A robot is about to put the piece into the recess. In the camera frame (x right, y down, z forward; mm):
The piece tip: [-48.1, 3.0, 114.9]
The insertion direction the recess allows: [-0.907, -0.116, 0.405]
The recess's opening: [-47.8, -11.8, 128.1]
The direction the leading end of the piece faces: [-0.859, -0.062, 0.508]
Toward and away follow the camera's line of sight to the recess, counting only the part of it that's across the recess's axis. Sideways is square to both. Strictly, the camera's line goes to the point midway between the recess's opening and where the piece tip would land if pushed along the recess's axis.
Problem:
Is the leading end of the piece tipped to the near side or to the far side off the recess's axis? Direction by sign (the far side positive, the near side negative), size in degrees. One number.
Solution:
+7
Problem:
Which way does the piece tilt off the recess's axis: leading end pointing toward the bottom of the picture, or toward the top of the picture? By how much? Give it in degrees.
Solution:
3° down
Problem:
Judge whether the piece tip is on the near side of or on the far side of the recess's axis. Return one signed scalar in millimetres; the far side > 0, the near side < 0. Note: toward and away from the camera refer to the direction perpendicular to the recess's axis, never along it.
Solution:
-11.1
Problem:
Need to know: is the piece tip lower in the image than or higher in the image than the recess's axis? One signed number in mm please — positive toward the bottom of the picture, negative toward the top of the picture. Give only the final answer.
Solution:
+15.0
